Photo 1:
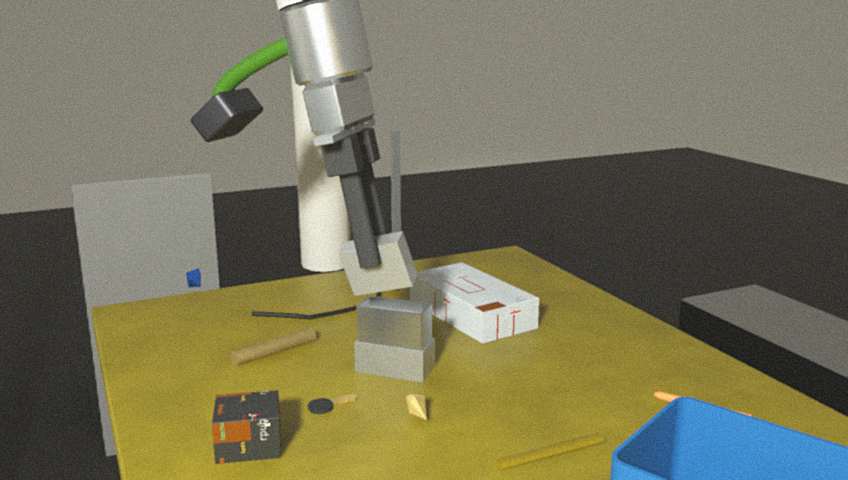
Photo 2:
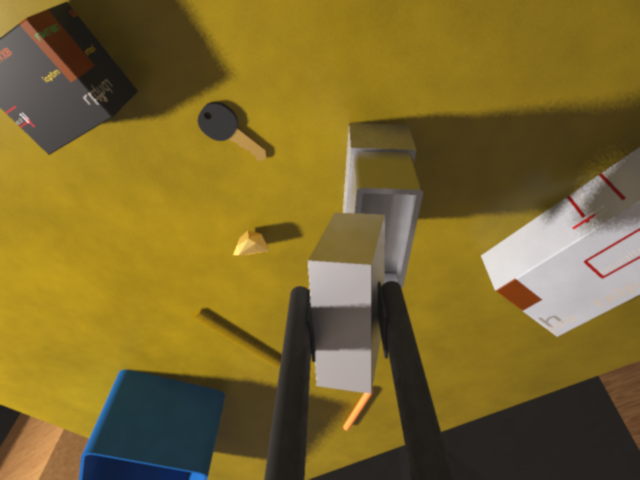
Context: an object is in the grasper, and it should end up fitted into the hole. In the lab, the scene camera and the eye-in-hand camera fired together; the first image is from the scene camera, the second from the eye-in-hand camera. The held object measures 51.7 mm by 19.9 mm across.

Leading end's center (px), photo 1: (386, 285)
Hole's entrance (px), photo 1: (394, 305)
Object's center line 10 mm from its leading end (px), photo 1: (382, 274)
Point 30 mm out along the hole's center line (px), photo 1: (394, 271)
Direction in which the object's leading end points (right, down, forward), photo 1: [0.29, 0.87, 0.40]
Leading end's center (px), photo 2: (360, 270)
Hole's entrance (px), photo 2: (382, 243)
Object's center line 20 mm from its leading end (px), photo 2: (352, 296)
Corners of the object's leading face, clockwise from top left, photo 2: (334, 212), (385, 214), (383, 324), (339, 319)
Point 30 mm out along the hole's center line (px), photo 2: (388, 290)
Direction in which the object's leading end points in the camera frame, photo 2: [0.24, -0.42, 0.88]
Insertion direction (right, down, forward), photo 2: [0.02, -0.63, 0.77]
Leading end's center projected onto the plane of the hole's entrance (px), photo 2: (357, 238)
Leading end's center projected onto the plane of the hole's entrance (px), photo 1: (386, 309)

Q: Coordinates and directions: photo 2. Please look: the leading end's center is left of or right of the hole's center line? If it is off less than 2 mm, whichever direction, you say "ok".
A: Left

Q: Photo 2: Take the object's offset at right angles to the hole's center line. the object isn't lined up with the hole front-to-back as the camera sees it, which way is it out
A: forward, toward the camera

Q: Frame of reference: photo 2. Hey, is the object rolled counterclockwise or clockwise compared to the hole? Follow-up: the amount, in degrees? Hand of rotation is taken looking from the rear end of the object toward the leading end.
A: 6° counterclockwise

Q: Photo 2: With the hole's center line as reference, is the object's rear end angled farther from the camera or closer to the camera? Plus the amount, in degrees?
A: 16° closer

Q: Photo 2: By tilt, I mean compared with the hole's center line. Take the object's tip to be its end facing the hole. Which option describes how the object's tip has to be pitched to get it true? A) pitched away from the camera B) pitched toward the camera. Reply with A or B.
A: B

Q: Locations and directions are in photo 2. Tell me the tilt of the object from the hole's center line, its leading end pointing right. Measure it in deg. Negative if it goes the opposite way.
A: 10

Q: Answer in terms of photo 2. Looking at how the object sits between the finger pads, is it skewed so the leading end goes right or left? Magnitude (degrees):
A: 13° right

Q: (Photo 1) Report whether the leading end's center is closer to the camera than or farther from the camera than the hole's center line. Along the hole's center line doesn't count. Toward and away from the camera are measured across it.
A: Closer

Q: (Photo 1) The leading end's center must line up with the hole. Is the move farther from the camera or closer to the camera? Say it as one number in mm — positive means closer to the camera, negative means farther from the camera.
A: -9.6
